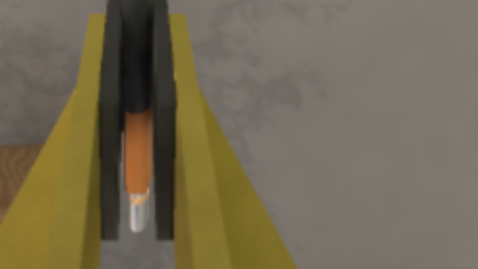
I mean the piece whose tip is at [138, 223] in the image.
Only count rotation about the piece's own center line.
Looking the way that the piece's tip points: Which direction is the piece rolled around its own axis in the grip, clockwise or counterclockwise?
Clockwise
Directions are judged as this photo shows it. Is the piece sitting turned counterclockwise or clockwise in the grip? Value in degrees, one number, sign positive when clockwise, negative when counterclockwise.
17
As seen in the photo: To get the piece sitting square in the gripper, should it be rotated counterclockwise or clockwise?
Counterclockwise
